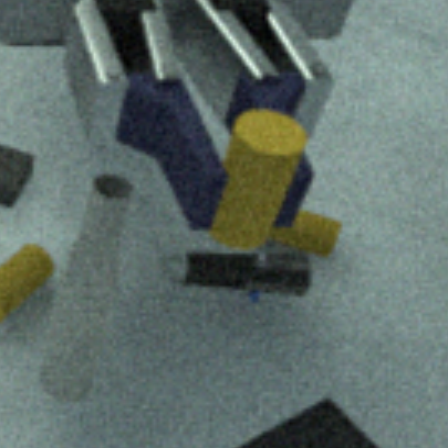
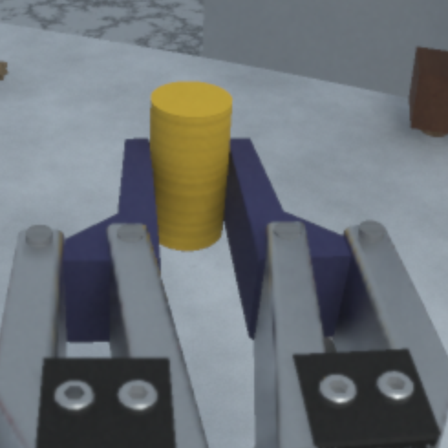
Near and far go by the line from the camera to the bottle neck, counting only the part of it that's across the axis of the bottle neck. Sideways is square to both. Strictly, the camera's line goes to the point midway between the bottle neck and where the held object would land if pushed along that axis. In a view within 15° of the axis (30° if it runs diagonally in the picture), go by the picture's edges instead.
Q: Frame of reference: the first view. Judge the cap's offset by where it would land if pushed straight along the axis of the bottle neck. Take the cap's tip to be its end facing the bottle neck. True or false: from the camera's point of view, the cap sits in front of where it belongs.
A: True

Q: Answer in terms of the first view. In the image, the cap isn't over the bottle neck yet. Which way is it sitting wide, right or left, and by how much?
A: Right, 33.8 mm

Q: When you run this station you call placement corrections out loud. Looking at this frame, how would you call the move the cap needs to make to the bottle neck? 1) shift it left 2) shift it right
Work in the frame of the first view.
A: 1

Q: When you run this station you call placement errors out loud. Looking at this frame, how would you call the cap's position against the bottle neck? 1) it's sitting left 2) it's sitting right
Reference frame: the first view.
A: 2
